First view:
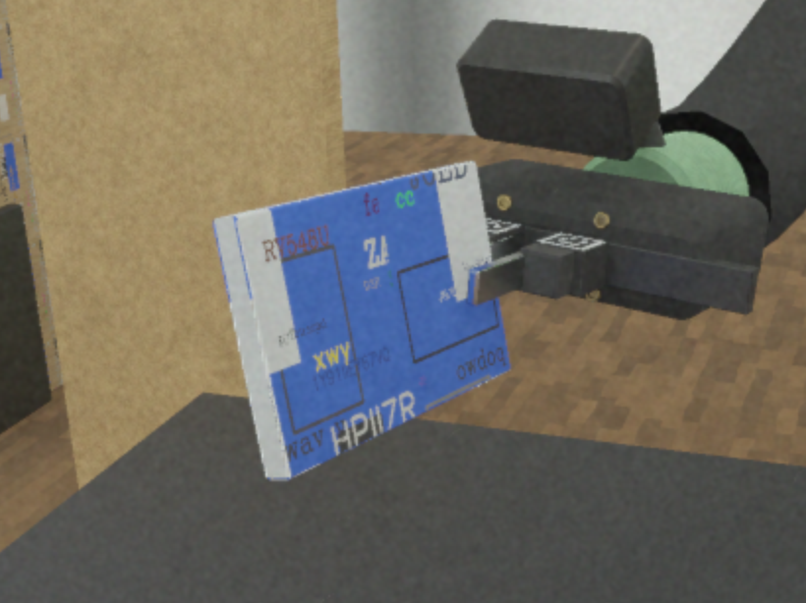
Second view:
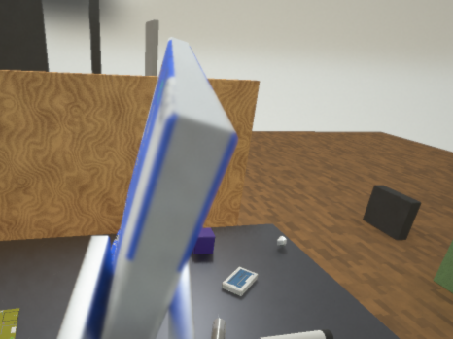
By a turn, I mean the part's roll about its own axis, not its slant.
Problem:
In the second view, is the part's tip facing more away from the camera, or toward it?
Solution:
away
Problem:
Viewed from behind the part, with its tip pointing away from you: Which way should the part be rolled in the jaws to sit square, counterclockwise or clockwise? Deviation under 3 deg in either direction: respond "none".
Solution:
counterclockwise
